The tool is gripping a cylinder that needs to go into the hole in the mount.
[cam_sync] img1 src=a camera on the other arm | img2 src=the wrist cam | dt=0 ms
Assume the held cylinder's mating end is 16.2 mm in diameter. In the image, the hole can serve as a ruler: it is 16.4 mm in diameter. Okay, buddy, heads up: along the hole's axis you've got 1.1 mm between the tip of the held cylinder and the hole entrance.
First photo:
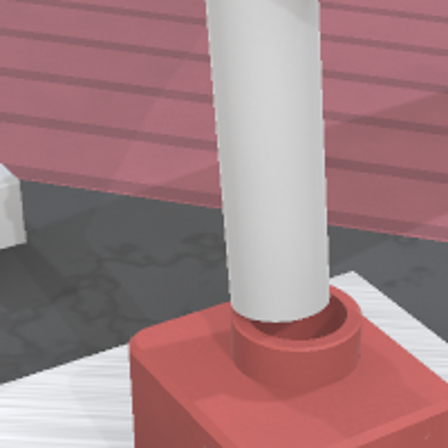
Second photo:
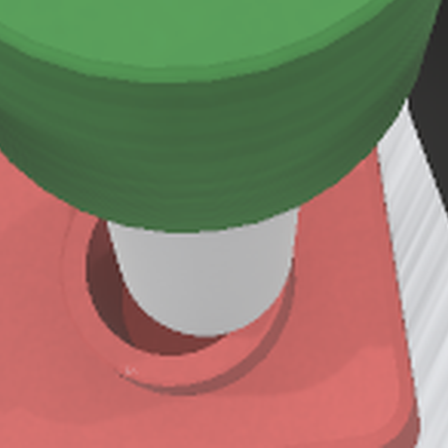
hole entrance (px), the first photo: [296, 312]
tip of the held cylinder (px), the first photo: [280, 298]
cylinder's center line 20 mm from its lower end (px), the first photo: [273, 183]
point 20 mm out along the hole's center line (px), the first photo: [300, 202]
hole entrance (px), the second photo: [172, 262]
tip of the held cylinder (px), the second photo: [205, 244]
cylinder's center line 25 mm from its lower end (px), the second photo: [200, 177]
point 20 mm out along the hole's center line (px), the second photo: [137, 219]
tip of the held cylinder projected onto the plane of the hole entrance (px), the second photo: [206, 246]
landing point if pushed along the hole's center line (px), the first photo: [280, 304]

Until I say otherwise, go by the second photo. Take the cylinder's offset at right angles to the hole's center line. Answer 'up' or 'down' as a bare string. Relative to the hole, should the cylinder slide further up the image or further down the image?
down

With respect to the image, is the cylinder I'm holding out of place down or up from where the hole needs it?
up

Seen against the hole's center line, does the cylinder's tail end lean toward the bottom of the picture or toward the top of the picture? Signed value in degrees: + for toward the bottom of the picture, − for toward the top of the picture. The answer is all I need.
-1

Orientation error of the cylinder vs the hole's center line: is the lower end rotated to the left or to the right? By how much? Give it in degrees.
7° left

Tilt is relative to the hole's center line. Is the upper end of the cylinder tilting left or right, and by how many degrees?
Right, 7 degrees

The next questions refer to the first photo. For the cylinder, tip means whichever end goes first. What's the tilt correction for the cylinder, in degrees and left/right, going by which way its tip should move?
4° left

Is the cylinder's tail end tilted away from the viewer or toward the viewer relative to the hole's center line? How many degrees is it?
5° away
